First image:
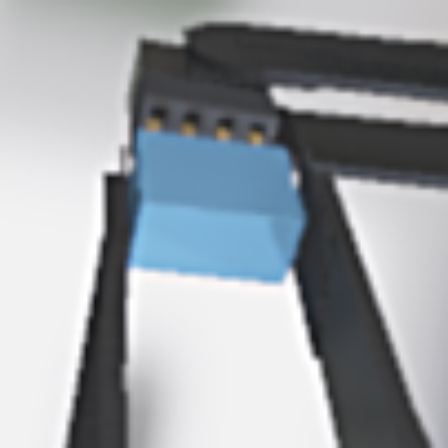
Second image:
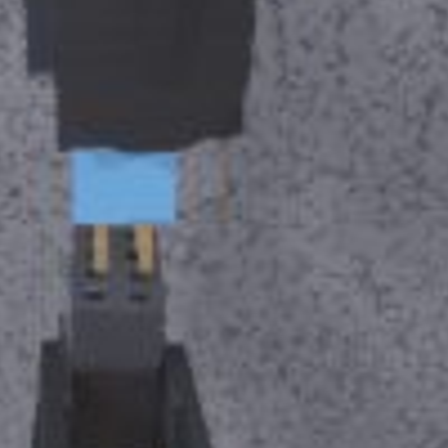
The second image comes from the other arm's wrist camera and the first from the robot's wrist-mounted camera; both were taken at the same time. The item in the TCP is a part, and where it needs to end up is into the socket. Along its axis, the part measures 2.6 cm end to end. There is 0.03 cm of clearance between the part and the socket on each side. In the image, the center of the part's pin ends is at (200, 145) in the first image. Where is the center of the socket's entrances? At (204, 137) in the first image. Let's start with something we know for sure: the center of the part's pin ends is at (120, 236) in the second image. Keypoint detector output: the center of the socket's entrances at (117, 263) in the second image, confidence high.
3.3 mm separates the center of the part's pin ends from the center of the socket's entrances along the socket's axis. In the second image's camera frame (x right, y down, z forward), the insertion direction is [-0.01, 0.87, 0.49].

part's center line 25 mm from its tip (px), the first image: (215, 243)
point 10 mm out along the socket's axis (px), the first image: (209, 169)
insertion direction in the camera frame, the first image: [-0.01, -0.43, 0.90]
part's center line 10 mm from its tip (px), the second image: (120, 161)
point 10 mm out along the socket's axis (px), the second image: (121, 189)
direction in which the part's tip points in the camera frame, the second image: [0.05, 0.86, 0.50]
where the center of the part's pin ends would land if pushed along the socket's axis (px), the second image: (119, 259)
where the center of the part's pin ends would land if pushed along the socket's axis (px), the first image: (199, 135)
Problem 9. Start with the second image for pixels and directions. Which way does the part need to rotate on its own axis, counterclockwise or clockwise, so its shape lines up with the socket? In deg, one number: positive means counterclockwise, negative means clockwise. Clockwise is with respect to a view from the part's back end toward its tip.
-1.4
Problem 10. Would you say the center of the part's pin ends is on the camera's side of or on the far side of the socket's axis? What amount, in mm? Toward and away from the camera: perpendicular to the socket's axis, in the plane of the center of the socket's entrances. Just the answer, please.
far side, 1 mm
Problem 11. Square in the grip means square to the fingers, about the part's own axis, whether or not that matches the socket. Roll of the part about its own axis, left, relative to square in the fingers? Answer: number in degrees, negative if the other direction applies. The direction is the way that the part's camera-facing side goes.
9.2
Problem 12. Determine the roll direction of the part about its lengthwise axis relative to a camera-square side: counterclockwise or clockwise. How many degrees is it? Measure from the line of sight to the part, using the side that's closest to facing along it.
counterclockwise, 2.5 deg
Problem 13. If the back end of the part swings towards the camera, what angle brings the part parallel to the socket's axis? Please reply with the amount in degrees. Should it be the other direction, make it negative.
-1.2
